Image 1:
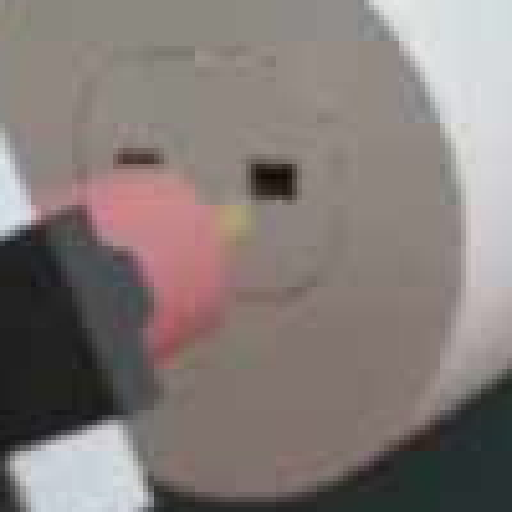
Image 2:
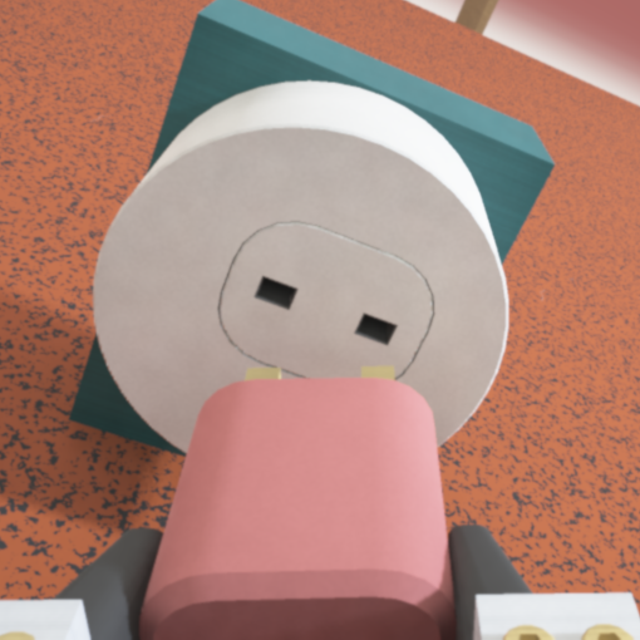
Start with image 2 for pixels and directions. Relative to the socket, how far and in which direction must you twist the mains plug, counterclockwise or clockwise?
Twist it 23° clockwise.

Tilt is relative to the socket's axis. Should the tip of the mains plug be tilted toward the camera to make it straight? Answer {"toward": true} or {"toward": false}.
{"toward": false}

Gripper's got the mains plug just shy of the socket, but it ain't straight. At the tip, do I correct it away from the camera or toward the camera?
Away

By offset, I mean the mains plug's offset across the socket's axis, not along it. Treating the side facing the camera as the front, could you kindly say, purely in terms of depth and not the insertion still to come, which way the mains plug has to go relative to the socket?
Toward the front
